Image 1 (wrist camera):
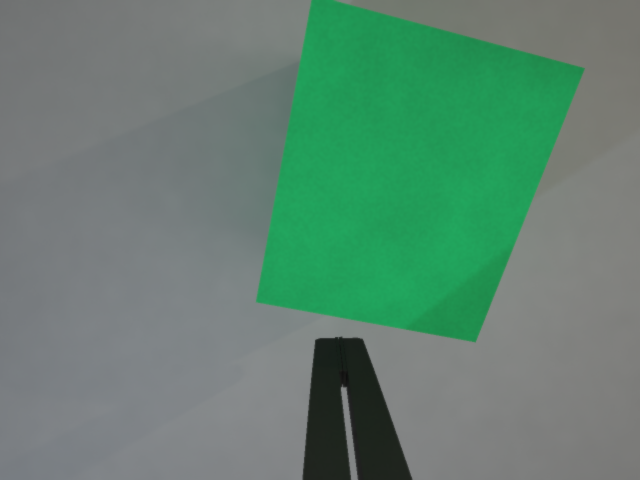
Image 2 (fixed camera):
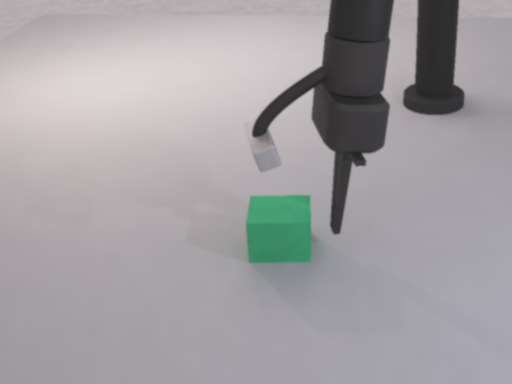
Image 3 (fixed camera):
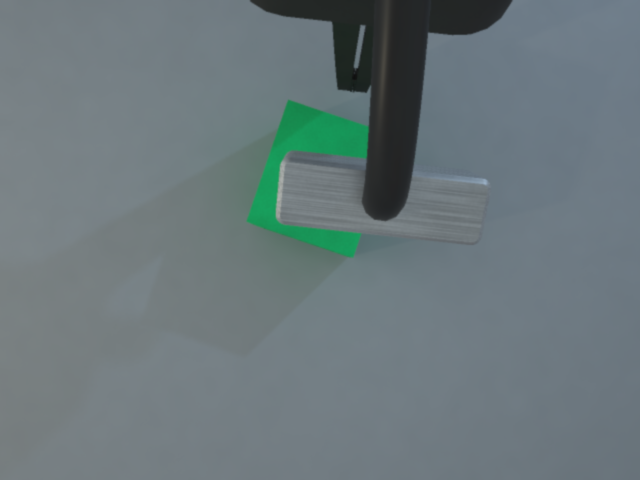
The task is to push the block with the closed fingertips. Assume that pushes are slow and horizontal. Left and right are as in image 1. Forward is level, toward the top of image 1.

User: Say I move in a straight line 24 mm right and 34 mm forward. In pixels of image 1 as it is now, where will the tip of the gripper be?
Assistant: (413, 252)

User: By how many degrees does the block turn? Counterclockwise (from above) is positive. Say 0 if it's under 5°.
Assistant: 17
